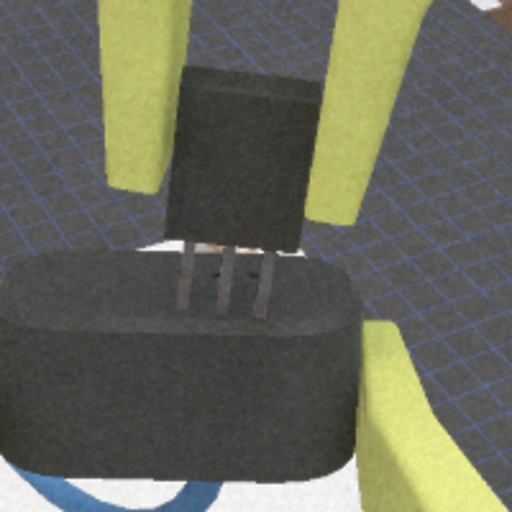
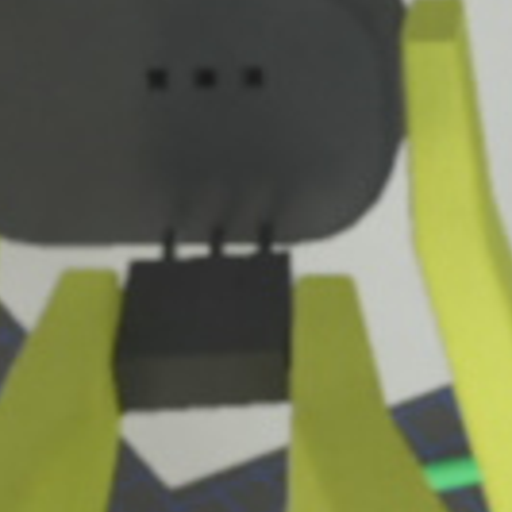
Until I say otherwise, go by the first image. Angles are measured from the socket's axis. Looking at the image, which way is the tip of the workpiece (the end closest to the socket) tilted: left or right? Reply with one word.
left

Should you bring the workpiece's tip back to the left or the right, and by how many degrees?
The right, 6°

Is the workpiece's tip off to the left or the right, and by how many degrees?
The left, 6°

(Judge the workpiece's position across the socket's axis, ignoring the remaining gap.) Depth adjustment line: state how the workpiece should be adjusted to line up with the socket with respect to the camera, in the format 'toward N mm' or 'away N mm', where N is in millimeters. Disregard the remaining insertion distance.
away 11 mm

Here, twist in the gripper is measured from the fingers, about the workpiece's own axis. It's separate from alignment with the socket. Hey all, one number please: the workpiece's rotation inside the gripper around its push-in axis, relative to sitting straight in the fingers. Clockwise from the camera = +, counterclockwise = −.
-6°

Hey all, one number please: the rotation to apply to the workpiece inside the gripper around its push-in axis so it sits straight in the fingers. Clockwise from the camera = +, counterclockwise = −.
6°

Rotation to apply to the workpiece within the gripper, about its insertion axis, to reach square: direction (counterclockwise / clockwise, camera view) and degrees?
clockwise, 6°

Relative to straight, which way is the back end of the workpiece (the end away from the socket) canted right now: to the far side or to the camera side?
Camera side

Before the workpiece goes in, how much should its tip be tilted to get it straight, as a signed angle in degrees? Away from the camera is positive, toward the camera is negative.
-9°
